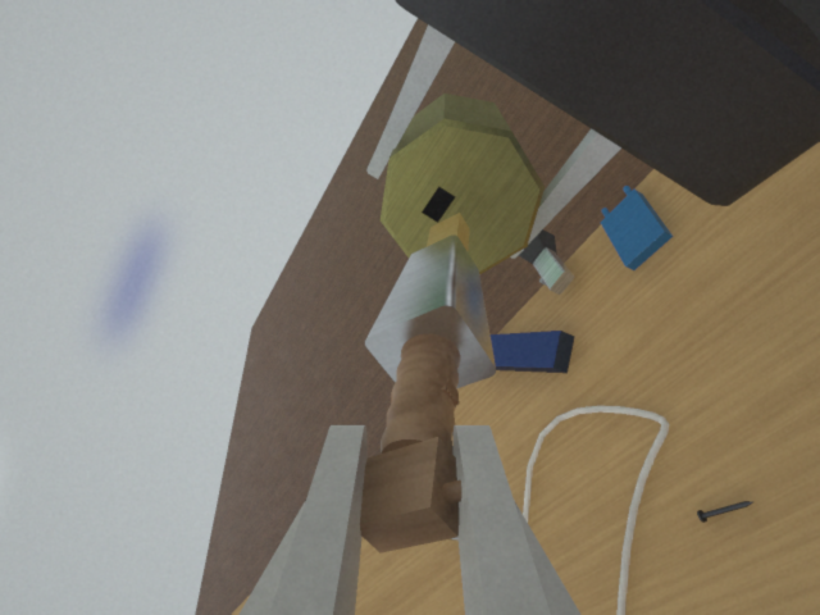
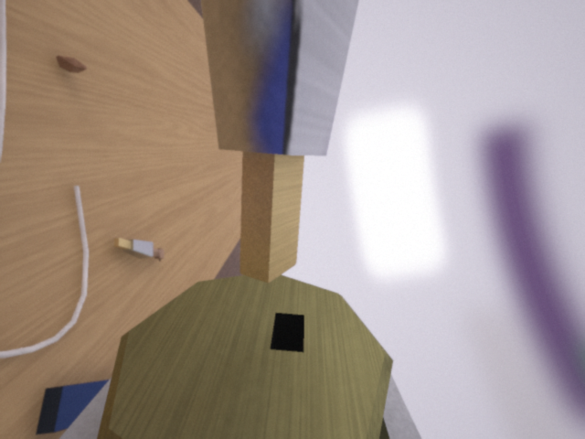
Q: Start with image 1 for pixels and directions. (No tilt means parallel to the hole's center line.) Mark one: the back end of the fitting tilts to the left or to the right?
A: left
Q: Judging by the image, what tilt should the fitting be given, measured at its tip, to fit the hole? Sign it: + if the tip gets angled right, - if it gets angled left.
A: -4°
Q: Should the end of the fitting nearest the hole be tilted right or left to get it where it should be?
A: left
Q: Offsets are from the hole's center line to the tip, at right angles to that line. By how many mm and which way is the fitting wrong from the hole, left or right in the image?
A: 3 mm right
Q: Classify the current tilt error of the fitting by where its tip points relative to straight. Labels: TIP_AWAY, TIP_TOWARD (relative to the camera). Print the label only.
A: TIP_TOWARD
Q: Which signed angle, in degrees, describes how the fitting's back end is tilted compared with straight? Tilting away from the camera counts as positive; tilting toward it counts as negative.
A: +7°
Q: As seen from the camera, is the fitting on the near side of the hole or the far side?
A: far
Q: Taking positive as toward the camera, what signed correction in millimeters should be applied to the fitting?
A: +2 mm
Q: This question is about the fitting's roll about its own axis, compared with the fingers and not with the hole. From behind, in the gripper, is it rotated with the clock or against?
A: against
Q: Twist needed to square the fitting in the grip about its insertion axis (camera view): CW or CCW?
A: CW
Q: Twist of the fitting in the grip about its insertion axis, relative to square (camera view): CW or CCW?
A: CCW
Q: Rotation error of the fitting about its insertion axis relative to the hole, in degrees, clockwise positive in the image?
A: +27
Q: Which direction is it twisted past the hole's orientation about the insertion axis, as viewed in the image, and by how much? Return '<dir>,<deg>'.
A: clockwise,27
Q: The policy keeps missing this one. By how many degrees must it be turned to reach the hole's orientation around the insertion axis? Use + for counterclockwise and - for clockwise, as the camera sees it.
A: 27°
